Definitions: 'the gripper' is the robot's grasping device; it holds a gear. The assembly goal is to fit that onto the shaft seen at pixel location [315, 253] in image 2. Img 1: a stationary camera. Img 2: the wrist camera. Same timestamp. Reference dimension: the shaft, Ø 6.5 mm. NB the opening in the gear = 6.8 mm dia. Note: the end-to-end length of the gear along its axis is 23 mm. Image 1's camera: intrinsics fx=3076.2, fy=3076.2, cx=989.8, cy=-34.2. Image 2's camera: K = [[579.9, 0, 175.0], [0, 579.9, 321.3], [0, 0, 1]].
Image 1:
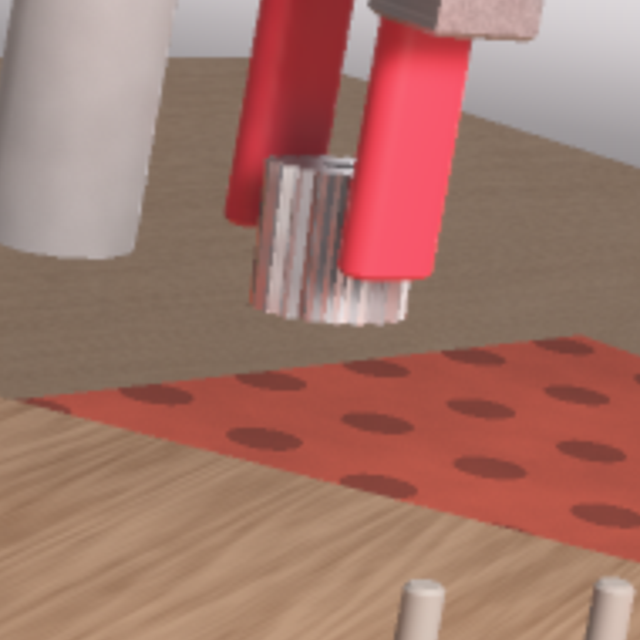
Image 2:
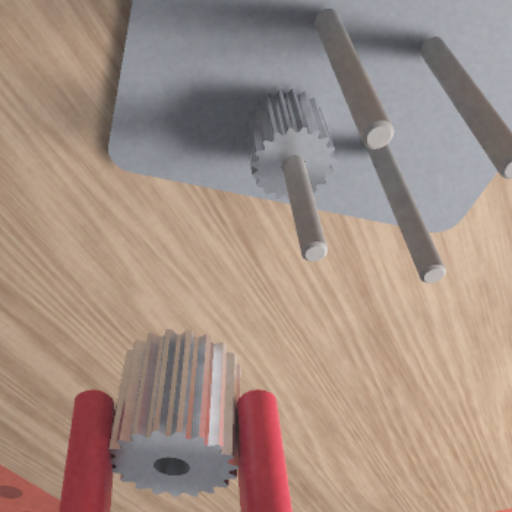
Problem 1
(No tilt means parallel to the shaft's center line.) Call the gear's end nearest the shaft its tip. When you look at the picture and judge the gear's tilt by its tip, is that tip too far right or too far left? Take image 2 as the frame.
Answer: The tip is too far right.

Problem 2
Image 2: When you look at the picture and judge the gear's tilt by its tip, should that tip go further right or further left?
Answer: The tip should go further left.

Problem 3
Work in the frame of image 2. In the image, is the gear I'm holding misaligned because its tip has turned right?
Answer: Yes

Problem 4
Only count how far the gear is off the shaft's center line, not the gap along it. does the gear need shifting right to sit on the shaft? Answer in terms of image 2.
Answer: yes
